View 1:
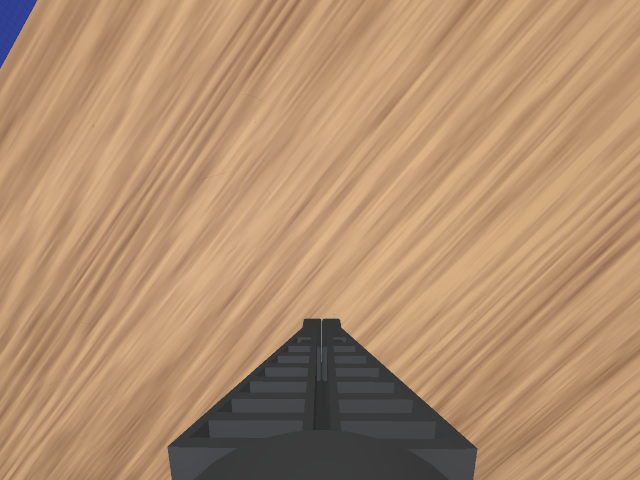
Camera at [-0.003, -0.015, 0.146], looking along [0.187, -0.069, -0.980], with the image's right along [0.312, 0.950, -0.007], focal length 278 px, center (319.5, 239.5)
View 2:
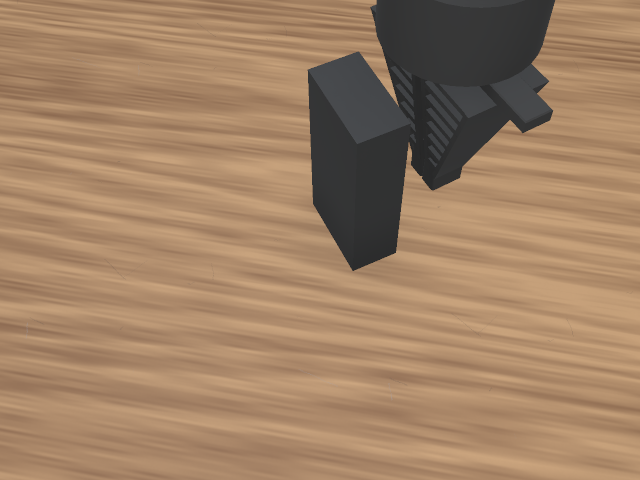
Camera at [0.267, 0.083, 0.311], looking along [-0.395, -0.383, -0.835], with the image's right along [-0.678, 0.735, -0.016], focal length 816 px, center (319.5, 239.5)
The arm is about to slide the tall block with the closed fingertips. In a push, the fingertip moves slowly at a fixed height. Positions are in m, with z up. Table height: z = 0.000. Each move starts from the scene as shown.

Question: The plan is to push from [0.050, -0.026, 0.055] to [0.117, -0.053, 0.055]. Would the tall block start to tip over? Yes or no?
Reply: Yes

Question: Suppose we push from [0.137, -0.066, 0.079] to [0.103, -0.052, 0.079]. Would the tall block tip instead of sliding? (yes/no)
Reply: yes
